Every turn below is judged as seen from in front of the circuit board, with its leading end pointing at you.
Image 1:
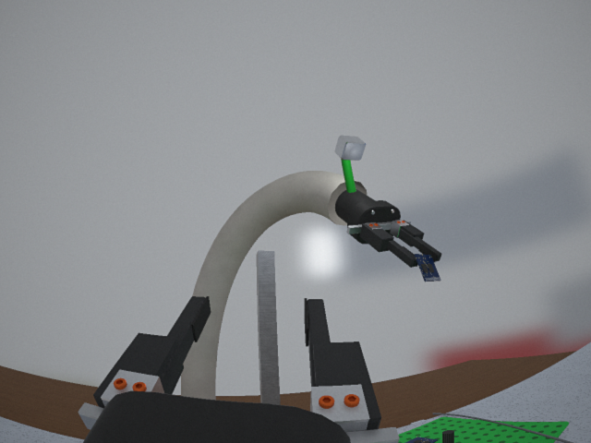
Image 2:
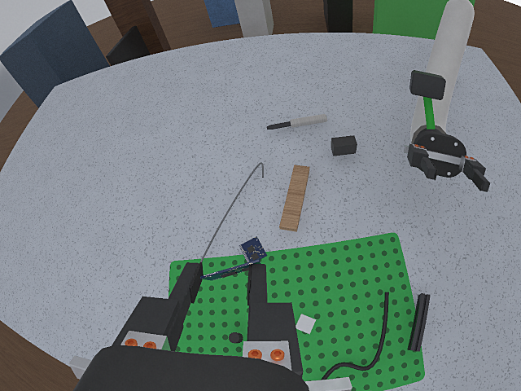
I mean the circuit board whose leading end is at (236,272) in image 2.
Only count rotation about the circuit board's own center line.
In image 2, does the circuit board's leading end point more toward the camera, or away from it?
away
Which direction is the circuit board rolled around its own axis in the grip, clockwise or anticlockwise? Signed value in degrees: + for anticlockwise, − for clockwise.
-17
